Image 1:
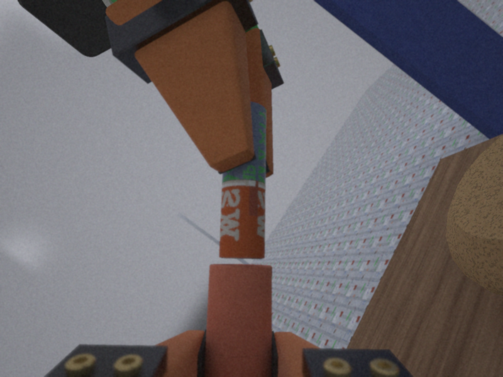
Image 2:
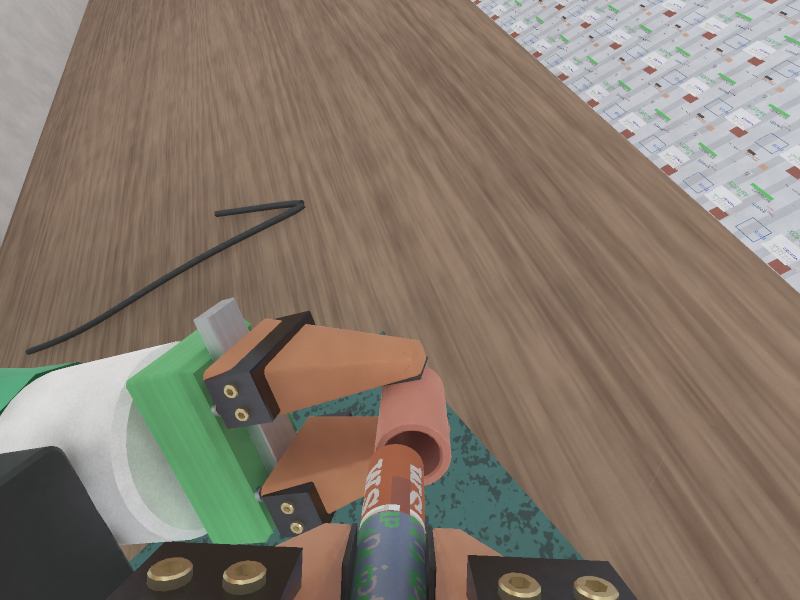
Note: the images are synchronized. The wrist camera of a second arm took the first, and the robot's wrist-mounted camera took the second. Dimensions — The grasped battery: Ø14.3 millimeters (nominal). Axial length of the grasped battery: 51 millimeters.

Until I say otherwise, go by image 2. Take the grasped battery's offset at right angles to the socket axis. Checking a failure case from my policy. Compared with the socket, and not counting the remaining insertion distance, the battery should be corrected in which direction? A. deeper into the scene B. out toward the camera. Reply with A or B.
B

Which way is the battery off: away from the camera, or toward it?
away
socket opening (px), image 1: (240, 264)
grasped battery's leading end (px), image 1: (241, 258)
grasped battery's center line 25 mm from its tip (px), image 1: (243, 180)
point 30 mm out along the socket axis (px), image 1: (243, 175)
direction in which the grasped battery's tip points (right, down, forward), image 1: [-0.02, 0.98, -0.21]
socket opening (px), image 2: (412, 456)
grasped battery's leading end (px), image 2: (396, 466)
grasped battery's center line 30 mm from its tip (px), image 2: (390, 562)
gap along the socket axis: 2.0 mm
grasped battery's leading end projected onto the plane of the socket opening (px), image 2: (396, 461)
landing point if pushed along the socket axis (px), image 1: (241, 265)
